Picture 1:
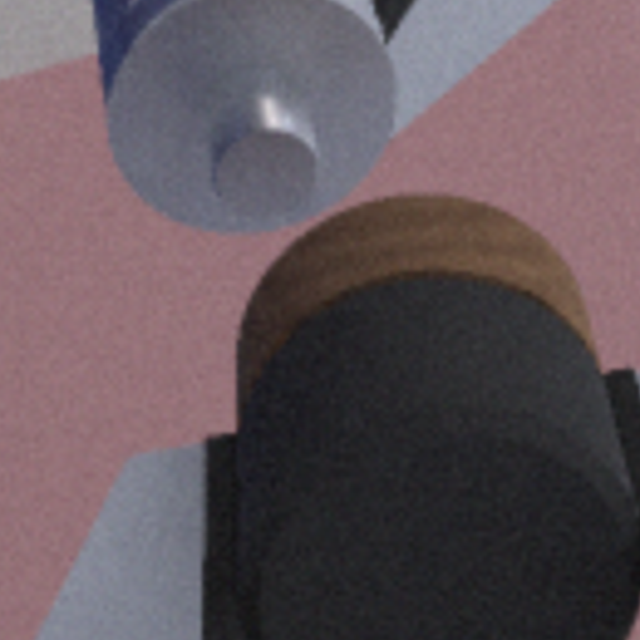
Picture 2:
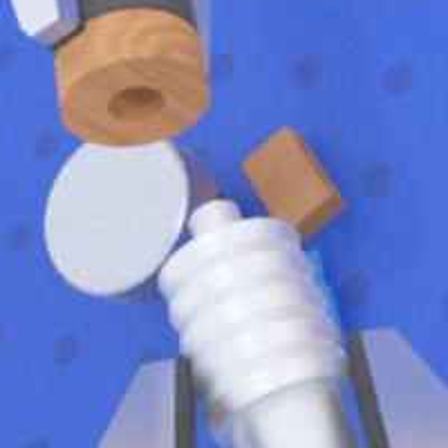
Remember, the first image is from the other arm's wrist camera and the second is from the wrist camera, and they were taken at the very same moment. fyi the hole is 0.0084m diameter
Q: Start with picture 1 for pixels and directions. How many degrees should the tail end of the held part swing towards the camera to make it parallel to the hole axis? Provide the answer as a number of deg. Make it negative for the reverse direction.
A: -6.3

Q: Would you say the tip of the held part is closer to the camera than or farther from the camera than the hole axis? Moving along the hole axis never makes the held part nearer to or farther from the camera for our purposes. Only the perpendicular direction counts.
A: closer

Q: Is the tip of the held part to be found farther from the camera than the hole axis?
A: no

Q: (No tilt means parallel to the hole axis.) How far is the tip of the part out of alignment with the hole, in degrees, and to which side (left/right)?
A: 5.1 degrees, right

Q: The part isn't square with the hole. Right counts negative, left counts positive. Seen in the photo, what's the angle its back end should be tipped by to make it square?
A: -5.1°
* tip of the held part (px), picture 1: x=267, y=174
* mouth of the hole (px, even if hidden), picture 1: x=414, y=353
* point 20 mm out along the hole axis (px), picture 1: x=393, y=196
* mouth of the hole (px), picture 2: x=136, y=104
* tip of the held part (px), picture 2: x=212, y=214
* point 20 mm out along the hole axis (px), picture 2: x=155, y=220
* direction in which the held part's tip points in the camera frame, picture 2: [-0.36, -0.72, 0.59]
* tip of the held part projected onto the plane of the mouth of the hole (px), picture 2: x=192, y=111
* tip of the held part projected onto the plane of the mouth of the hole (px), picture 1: x=273, y=316

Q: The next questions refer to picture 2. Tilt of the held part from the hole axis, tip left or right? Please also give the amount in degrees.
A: 8.1 degrees left
